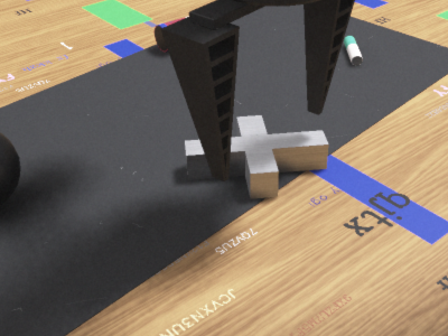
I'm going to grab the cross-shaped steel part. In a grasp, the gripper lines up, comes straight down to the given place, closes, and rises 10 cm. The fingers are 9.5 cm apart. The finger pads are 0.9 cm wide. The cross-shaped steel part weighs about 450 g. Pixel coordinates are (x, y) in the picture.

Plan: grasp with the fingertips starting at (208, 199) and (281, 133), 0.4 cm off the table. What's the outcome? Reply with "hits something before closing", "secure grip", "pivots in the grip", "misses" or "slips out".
secure grip
